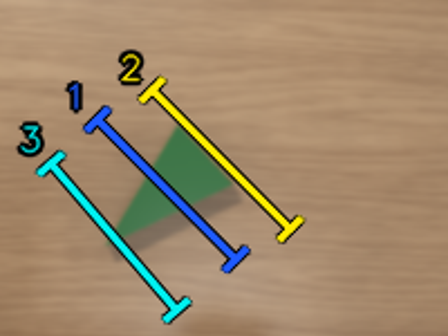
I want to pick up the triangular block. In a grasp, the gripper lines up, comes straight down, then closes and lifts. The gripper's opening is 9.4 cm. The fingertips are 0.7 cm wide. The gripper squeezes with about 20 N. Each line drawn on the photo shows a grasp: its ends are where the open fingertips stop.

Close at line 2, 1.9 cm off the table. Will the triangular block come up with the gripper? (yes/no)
no
